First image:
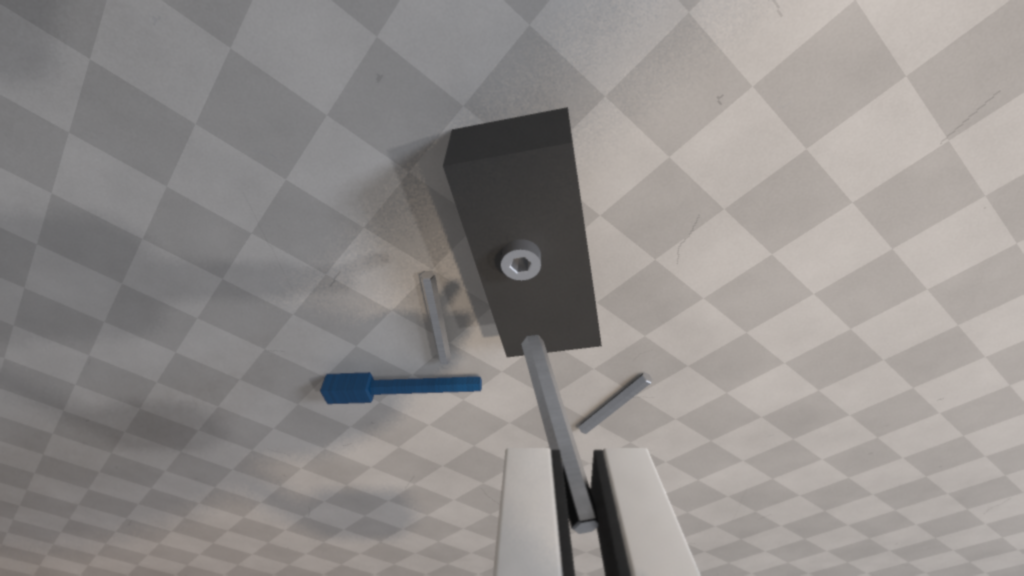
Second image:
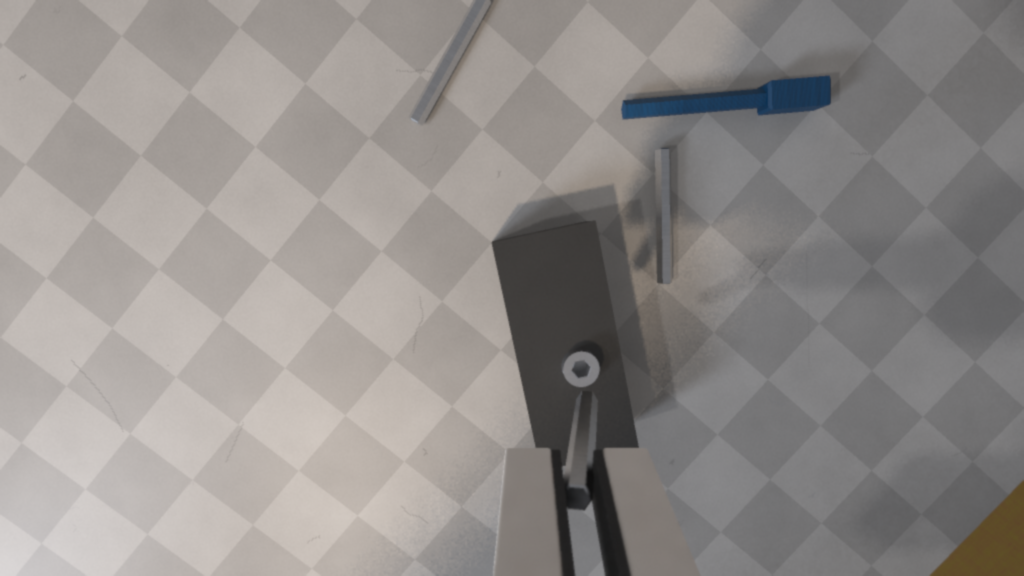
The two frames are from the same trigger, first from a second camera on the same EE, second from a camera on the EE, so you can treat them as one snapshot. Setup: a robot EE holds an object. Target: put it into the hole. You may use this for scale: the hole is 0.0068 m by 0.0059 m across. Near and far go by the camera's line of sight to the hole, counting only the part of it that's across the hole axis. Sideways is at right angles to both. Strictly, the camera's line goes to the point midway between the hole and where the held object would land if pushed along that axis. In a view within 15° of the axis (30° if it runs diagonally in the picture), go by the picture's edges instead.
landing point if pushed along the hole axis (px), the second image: [571, 369]
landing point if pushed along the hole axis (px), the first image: [531, 265]
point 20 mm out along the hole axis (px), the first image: [520, 308]
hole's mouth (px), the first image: [520, 265]
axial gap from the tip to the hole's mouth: 33 mm
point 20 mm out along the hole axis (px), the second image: [591, 386]
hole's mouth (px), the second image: [581, 369]

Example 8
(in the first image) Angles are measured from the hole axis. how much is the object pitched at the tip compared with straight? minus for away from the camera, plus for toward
-2.4°

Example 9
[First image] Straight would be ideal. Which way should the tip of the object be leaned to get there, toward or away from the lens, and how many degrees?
Toward the lens, 2.4°
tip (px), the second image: [587, 399]
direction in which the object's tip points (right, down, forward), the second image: [0.18, -0.16, 0.97]
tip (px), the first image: [532, 341]

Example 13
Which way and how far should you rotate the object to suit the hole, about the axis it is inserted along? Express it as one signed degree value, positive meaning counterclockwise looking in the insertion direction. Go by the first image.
+12.0°
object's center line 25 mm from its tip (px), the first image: [553, 414]
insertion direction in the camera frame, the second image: [-0.02, -0.12, 0.99]

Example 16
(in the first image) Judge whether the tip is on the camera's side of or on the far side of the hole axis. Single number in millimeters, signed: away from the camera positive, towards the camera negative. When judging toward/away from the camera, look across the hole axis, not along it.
0

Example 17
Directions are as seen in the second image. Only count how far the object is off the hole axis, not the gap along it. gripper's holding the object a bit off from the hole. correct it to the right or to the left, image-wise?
to the right
